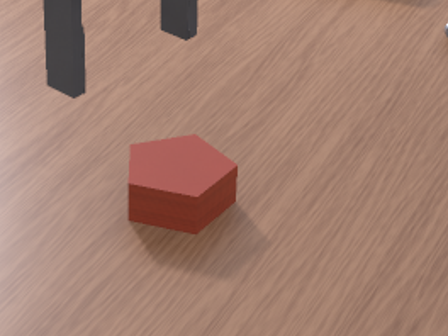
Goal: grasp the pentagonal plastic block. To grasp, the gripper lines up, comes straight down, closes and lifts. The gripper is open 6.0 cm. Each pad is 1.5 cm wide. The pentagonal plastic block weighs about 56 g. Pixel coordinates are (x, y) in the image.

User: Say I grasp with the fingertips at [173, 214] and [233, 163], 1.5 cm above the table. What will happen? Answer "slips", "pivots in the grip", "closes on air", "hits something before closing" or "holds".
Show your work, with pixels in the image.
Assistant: Way in: clear.
The fingers overlap it by 0.9 cm from their tips.
Width at the pads: 4.8 cm
Once gripped, the pads press on it about 20° from head-on.
Weight: about 56 g
Center of mass: [177, 182], 1.7 cm horizontally from the middle of where it's gripped
The pads can hold that.
Answer: holds
